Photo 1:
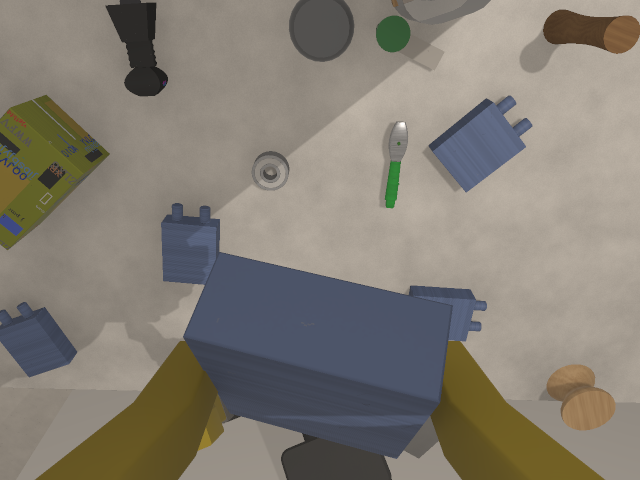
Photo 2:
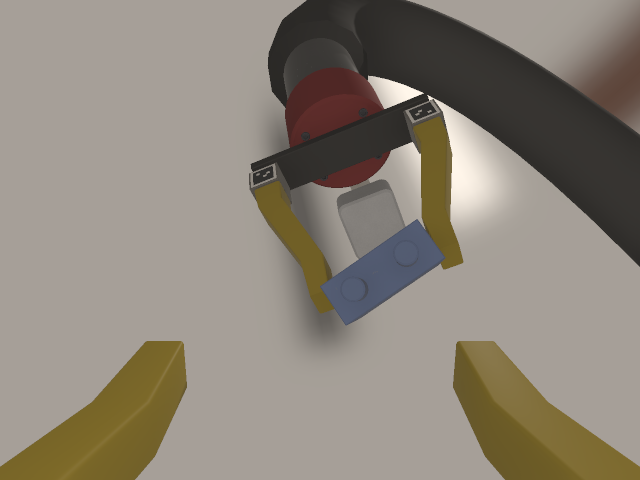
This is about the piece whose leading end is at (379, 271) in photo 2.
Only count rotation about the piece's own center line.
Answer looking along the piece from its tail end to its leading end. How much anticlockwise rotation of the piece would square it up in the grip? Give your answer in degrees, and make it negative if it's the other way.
15
